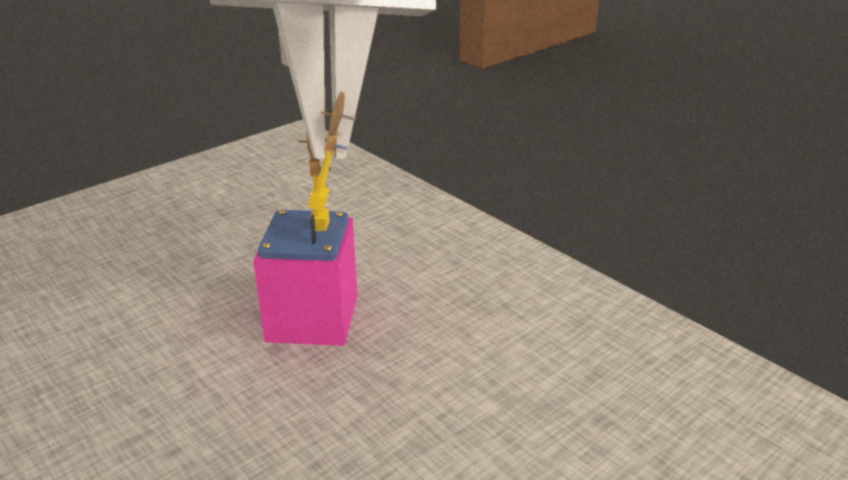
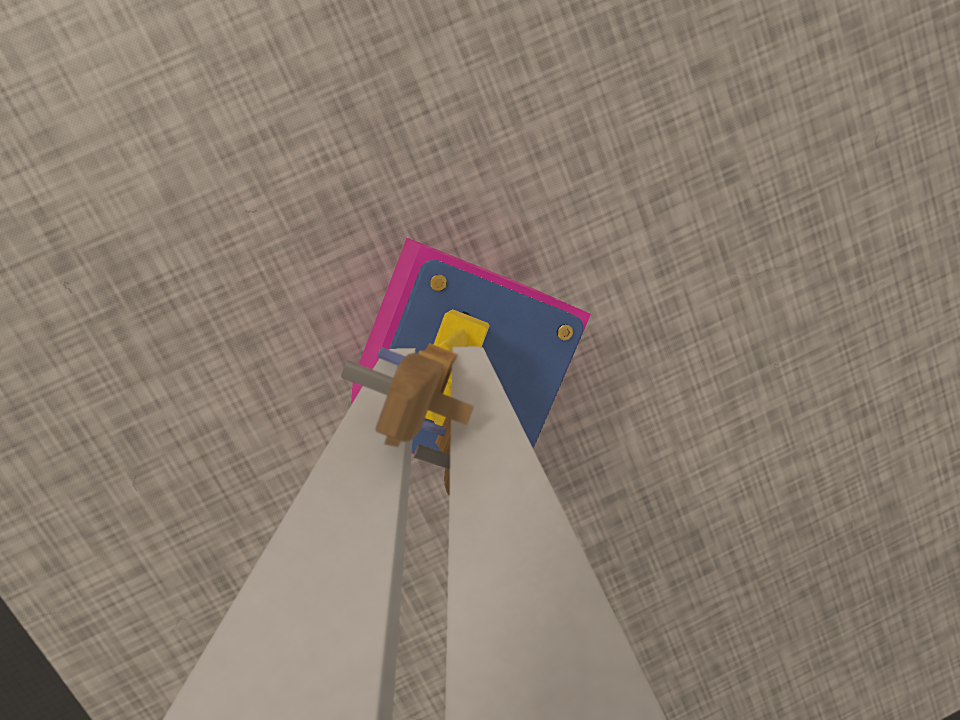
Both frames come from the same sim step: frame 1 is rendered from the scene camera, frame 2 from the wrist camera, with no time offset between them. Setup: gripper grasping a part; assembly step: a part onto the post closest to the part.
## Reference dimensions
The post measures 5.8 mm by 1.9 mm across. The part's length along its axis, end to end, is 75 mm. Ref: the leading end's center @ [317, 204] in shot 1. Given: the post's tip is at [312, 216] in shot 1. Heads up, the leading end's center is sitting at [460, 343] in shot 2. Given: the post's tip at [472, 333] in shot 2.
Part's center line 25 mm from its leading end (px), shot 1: [325, 169]
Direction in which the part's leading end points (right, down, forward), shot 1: [-0.25, 0.83, 0.49]
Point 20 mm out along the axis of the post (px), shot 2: [486, 348]
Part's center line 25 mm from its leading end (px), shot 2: [446, 358]
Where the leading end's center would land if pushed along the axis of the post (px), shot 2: [456, 337]
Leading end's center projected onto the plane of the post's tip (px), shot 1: [318, 214]
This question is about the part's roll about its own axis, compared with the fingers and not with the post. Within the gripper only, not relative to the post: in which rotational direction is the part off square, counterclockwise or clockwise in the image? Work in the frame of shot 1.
Clockwise
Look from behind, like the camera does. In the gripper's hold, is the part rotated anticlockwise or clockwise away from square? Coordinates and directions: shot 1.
It's rotated clockwise by 22 degrees.
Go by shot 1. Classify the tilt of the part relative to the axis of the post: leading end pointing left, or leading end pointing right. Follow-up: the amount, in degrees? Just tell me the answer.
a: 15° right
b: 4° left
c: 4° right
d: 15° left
d
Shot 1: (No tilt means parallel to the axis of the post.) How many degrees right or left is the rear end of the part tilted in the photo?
15° right.
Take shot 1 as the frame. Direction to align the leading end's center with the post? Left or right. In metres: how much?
0.0039 m left
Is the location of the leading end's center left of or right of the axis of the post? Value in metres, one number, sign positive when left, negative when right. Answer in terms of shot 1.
-0.0039
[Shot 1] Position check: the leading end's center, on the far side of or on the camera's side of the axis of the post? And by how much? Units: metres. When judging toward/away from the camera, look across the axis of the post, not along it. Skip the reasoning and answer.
0.0016 m to the far side
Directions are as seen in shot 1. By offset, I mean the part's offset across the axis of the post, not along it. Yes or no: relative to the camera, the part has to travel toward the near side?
Yes
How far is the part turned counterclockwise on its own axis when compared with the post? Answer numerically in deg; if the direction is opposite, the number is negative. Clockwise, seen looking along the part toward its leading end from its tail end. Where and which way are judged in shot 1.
+1
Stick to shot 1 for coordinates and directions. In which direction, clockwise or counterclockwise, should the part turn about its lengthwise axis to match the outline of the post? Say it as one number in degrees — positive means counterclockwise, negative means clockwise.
-1
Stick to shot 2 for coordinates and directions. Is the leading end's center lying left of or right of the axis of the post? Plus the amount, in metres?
0.0041 m left
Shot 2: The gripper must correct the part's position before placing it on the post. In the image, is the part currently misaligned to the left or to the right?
To the left
